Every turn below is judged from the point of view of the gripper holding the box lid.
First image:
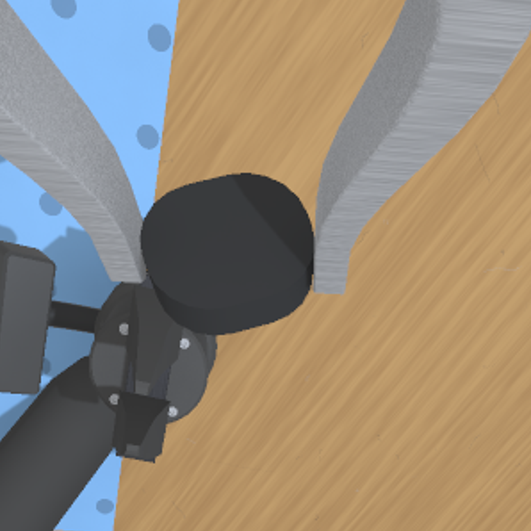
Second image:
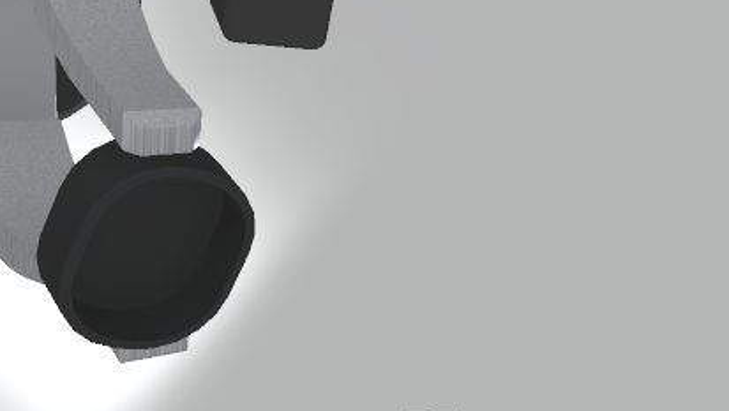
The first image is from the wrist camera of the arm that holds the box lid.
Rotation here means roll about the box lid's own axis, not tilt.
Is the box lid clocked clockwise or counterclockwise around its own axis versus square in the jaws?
Counterclockwise
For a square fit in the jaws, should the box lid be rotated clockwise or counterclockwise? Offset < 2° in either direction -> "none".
Clockwise
